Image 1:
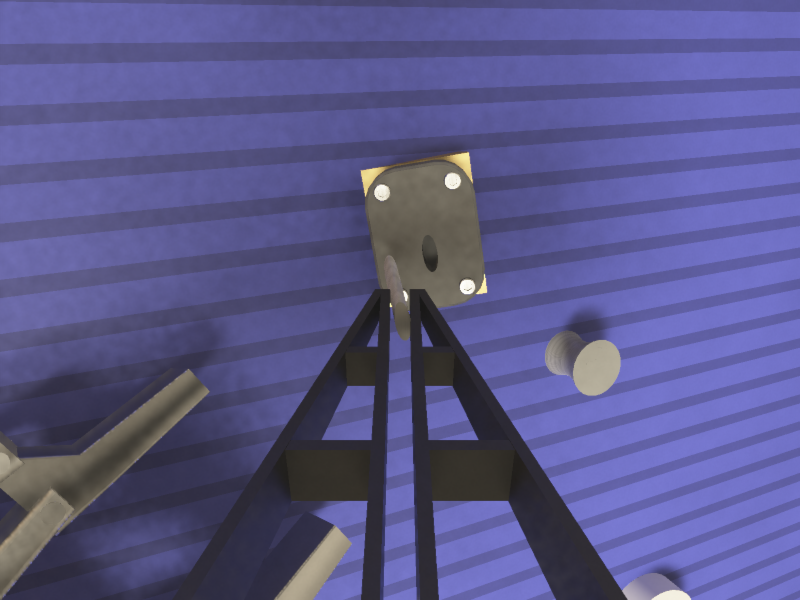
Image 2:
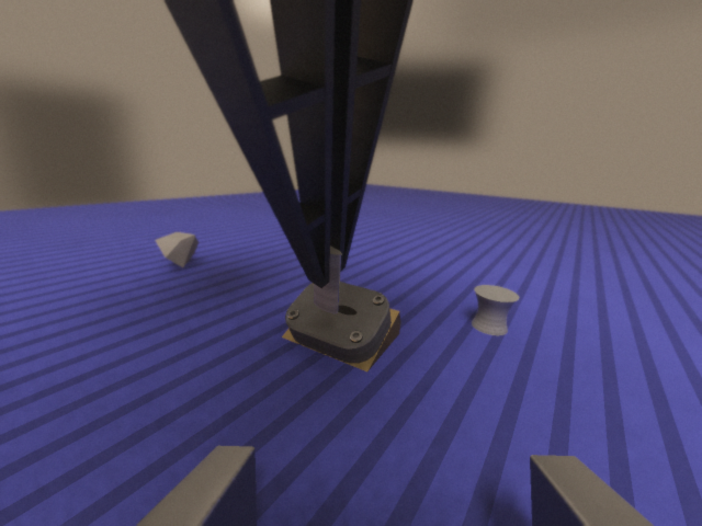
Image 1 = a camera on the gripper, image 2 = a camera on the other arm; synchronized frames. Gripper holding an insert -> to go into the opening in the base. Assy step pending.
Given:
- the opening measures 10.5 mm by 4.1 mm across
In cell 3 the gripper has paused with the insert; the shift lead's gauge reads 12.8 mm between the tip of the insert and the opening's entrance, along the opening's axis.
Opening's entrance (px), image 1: [430, 253]
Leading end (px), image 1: [391, 272]
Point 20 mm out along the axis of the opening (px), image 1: [430, 271]
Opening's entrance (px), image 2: [345, 310]
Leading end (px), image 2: [325, 307]
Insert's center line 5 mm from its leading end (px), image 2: [325, 297]
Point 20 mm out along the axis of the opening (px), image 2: [334, 272]
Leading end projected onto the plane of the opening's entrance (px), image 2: [333, 329]
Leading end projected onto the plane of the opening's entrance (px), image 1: [393, 261]
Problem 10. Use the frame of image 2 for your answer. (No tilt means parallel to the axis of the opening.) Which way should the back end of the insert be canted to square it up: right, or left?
It should be canted left.
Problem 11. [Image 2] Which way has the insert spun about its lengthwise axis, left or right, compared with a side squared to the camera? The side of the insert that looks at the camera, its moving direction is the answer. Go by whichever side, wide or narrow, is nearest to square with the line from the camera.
Left
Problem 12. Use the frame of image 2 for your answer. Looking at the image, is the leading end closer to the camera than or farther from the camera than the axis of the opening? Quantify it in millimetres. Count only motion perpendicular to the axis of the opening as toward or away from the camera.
Closer, 7.9 mm
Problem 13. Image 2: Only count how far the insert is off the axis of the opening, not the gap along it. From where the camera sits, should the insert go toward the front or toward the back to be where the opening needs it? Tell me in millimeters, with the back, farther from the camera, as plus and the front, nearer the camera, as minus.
+7.9 mm
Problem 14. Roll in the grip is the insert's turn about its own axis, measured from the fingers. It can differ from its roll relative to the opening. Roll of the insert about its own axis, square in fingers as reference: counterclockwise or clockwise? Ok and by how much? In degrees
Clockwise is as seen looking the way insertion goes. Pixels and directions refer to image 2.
Counterclockwise, 8°
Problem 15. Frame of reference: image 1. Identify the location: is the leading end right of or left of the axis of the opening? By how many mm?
Left, 10.0 mm
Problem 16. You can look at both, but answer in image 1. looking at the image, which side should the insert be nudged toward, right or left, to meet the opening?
right
